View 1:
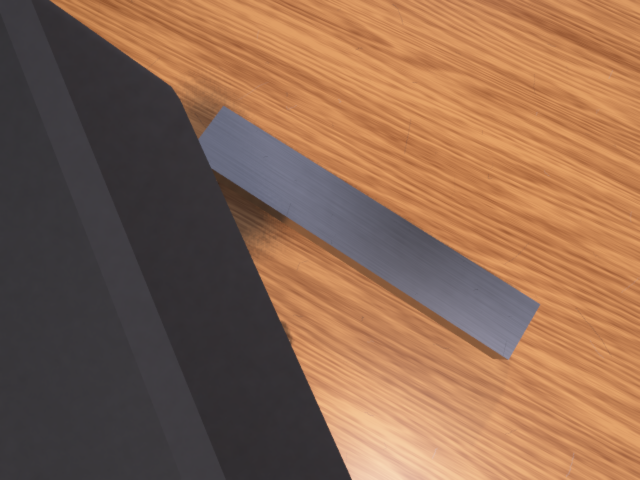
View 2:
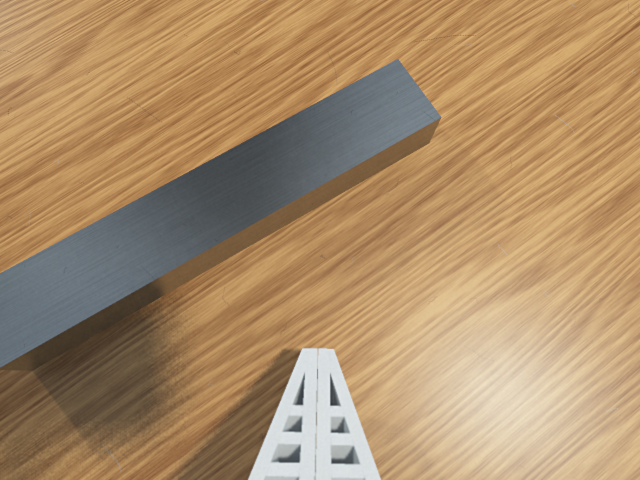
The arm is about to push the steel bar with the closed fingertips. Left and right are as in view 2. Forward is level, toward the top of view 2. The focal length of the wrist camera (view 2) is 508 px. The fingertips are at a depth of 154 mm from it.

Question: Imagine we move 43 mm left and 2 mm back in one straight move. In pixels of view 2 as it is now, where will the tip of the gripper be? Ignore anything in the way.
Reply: (174, 373)

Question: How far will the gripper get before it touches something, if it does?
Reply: All the way

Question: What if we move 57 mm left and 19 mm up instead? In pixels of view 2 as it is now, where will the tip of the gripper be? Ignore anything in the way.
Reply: (106, 363)
